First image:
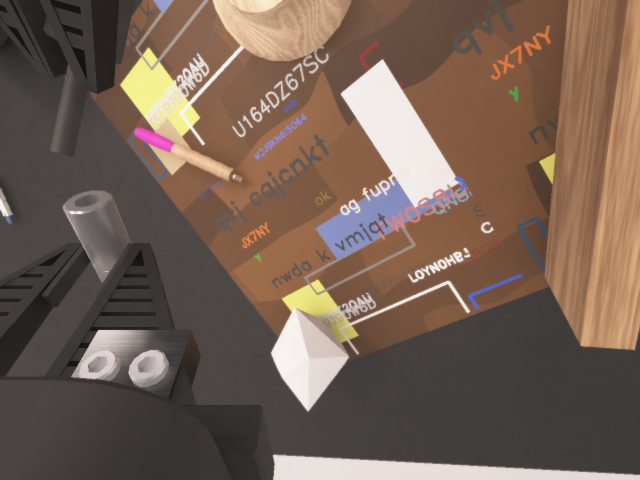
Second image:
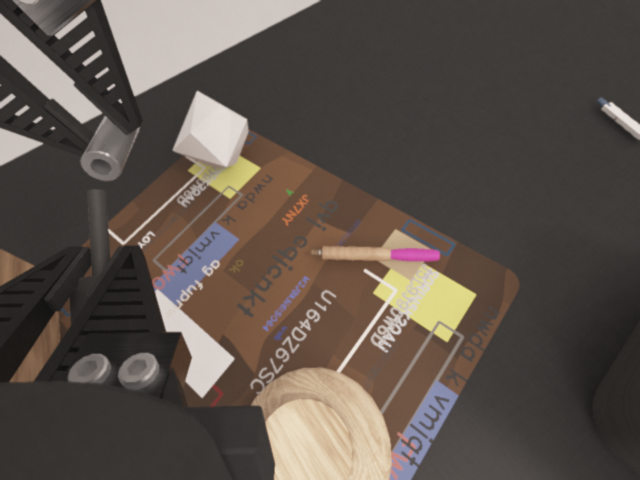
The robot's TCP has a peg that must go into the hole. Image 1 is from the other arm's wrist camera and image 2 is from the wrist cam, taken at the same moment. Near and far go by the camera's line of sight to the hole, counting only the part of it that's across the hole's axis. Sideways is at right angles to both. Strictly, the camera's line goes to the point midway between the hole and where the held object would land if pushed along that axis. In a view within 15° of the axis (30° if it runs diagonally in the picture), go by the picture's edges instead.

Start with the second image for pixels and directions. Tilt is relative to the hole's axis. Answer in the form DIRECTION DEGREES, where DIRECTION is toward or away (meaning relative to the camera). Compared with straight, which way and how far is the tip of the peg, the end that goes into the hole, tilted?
toward 29
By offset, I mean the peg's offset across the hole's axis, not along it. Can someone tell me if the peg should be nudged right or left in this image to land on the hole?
It should be nudged left.
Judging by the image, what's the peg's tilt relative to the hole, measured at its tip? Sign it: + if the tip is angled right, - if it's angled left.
-23°
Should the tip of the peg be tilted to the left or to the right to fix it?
The tip should be tilted to the right.
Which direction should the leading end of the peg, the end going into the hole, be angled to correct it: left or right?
right
